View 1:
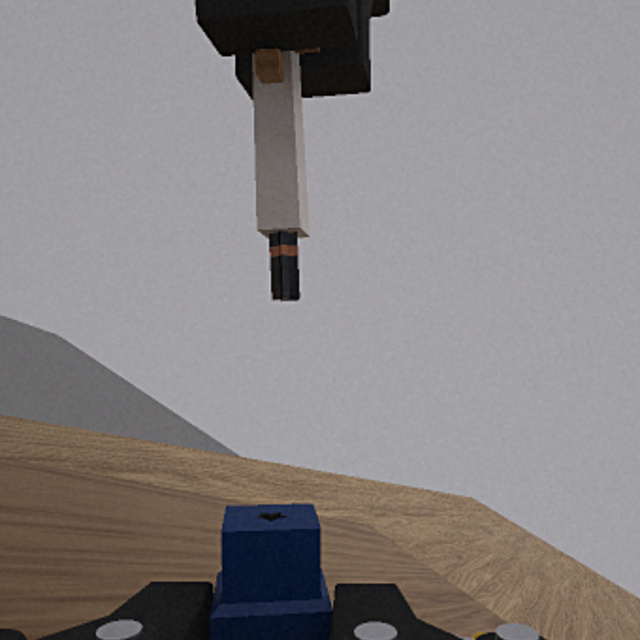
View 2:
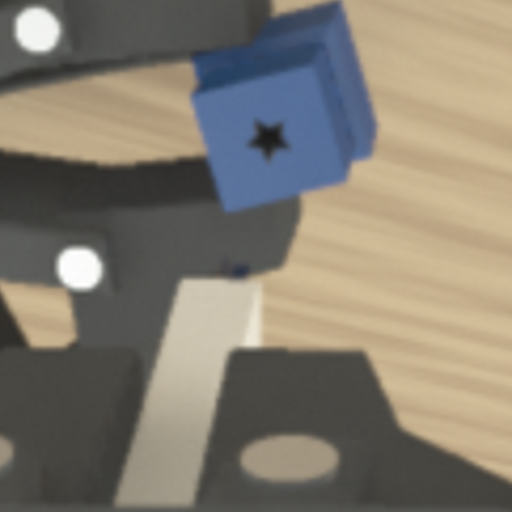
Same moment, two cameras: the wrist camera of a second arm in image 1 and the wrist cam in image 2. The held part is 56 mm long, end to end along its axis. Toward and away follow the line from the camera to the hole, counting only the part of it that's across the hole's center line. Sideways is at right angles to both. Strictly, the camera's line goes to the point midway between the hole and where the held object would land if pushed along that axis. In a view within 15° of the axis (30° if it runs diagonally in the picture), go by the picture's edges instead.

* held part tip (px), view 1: [287, 300]
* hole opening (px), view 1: [270, 516]
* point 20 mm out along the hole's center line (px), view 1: [269, 371]
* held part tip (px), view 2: [231, 276]
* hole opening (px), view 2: [268, 139]
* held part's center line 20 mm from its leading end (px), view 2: [204, 377]
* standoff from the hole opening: 29 mm
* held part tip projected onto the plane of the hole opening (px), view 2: [275, 160]
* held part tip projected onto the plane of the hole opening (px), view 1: [287, 515]
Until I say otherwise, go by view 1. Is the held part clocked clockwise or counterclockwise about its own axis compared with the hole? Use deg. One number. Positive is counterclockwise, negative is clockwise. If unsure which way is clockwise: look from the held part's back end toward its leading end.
-16
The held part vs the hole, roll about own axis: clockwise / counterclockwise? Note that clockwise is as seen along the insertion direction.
clockwise
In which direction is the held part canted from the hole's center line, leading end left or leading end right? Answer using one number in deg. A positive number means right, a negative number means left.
+2
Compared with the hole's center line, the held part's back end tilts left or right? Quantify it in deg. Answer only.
2 degrees left
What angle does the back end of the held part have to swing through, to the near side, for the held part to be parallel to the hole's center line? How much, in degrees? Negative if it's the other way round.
+4
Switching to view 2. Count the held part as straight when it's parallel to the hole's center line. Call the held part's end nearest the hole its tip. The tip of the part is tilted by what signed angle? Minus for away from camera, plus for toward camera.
-4°
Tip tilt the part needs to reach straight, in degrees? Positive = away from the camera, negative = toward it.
-4°
